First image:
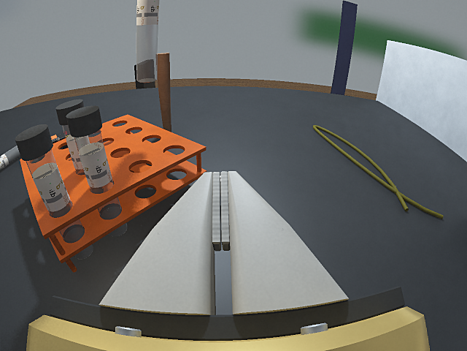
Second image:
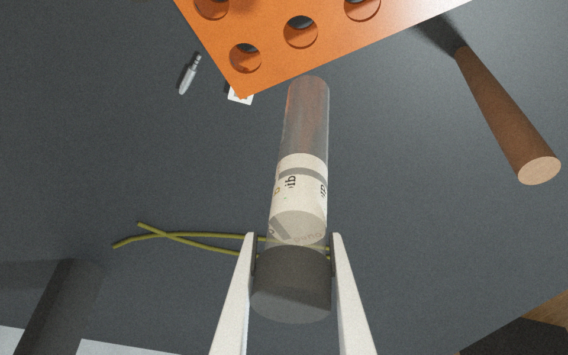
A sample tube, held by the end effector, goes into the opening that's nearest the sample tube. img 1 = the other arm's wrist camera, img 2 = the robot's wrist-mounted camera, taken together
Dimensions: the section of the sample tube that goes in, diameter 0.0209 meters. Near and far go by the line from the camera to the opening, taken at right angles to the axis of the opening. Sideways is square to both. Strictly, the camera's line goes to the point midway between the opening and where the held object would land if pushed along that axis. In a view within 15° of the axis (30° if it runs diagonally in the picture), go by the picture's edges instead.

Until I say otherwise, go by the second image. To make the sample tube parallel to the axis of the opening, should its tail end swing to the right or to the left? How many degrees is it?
Right, 4.4 degrees

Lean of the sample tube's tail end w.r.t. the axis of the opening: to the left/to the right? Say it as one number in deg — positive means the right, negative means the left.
-4.4

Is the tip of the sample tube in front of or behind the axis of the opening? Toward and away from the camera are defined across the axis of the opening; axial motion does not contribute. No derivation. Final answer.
Behind

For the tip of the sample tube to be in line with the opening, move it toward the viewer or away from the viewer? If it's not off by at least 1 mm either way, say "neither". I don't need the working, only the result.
Toward

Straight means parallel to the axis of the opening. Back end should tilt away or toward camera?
toward

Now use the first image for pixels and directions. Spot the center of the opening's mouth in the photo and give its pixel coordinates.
(151, 139)

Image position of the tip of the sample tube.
(147, 80)

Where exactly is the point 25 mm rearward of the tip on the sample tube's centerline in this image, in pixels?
(146, 56)

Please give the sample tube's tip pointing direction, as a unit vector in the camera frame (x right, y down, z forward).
[-0.11, 0.80, 0.60]

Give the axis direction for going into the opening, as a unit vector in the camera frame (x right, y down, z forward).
[-0.04, 0.83, 0.56]

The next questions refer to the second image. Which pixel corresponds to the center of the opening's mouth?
(300, 32)

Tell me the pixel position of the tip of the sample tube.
(308, 91)

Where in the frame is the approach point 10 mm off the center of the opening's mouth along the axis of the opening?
(300, 40)

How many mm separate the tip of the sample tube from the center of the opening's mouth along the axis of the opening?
64.2 mm

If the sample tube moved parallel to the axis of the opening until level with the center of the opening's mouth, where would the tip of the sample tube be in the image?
(306, 36)

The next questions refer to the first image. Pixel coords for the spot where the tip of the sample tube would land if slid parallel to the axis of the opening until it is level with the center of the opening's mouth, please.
(153, 137)
